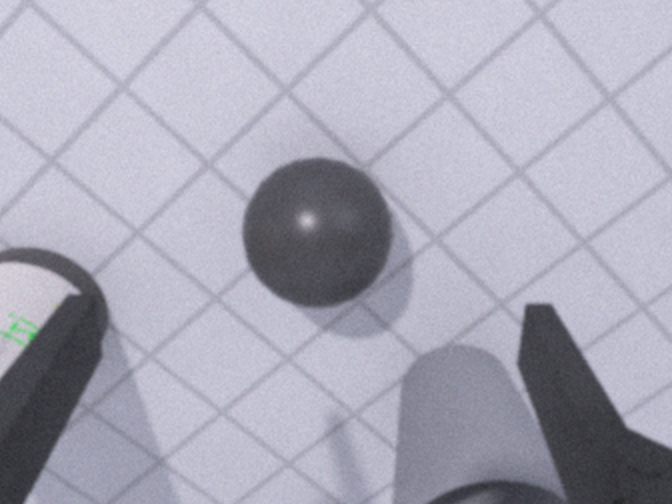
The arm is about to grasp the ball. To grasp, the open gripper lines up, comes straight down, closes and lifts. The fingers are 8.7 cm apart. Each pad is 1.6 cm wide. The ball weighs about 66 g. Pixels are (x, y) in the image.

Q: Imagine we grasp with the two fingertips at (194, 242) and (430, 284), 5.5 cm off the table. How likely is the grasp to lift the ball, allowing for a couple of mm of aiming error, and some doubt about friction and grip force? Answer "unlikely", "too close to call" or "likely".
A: unlikely
